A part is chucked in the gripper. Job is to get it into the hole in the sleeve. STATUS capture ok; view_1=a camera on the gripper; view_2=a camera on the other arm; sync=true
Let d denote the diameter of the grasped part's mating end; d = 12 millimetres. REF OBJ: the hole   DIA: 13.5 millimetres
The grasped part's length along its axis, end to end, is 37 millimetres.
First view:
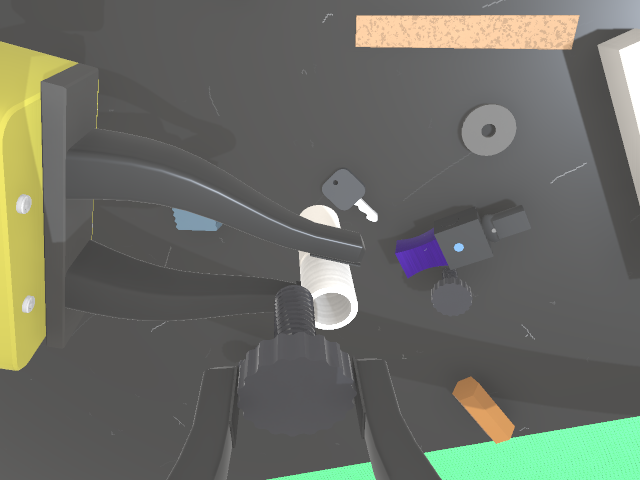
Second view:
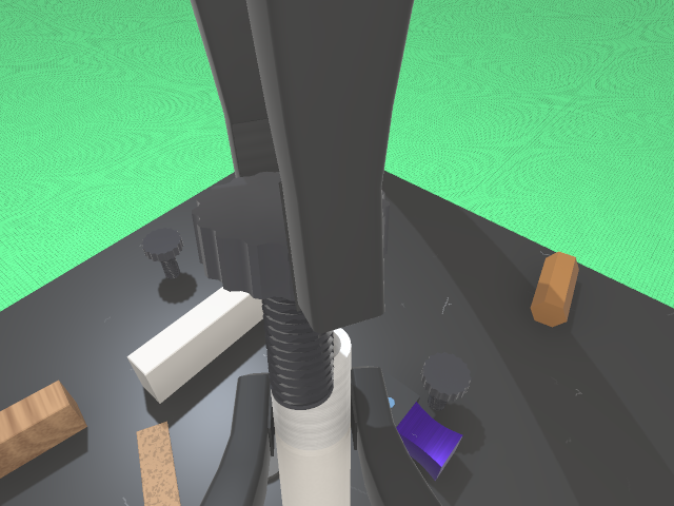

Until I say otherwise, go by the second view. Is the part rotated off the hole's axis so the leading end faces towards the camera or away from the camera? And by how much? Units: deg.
0°
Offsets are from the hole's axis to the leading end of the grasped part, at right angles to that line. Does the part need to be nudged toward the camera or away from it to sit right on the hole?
Away from it
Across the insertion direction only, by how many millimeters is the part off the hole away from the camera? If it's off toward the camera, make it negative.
-12.5 mm
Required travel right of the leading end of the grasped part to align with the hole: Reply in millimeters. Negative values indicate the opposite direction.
+1.7
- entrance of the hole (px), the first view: [330, 309]
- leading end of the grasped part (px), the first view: [293, 299]
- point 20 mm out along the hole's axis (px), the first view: [337, 356]
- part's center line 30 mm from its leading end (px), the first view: [296, 375]
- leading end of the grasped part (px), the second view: [302, 387]
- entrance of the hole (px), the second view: [309, 344]
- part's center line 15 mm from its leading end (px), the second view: [298, 322]
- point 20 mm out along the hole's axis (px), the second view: [304, 261]
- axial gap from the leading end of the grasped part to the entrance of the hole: 0.2 mm
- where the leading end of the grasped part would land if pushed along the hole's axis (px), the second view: [302, 388]
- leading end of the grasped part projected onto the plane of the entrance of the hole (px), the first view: [293, 298]
